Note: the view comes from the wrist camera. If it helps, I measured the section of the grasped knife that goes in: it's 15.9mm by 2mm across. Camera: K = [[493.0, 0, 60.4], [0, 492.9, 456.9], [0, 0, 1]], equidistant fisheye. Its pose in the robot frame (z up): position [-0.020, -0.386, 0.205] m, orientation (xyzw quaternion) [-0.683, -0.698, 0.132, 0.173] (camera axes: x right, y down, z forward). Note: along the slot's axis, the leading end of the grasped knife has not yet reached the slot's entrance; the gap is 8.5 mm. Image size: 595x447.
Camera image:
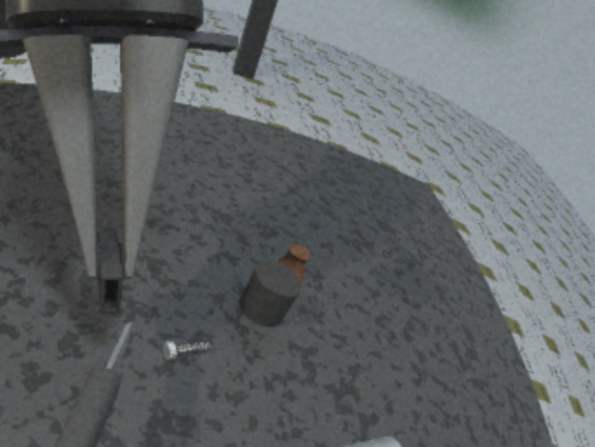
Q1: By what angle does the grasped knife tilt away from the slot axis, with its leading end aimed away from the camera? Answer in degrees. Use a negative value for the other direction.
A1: 7
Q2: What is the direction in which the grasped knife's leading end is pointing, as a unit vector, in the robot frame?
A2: [-0.93, 0.37, -0.08]
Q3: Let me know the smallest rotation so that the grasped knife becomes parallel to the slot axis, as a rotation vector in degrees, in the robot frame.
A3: [-1, 2, 22]
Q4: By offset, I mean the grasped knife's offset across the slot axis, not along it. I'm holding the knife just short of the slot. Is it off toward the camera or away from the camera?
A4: It's off away from the camera.
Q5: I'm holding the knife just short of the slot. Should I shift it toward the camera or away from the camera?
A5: I should shift it toward the camera.
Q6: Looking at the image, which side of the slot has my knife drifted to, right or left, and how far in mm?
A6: Right, 7.4 mm
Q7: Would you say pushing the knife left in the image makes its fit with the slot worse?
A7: No
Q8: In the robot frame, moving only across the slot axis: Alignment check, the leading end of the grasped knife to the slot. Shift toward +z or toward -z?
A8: +z
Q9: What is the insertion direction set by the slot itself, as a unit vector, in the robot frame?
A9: [-1.00, 0.00, -0.06]
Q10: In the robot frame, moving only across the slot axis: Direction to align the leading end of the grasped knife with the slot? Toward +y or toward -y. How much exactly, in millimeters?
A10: 9.9 mm -y
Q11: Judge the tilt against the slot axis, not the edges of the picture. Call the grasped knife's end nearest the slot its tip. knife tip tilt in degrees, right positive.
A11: 21
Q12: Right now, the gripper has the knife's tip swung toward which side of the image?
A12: Right
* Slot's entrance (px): (111, 296)
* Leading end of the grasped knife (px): (130, 325)
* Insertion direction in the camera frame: [0.00, -0.88, 0.47]
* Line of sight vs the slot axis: 43 degrees
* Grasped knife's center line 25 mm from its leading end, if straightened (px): (135, 368)
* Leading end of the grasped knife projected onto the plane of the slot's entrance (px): (129, 312)
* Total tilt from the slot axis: 22 degrees
